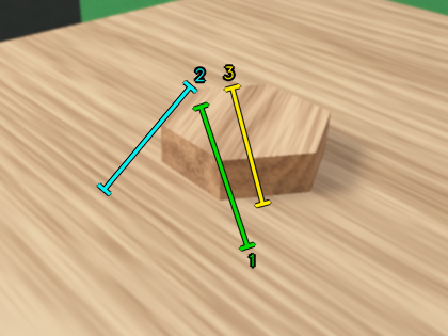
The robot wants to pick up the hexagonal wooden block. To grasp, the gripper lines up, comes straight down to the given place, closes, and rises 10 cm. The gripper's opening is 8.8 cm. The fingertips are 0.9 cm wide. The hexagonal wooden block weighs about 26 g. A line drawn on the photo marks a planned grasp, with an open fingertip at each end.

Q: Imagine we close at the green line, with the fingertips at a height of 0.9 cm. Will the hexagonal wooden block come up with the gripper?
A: No
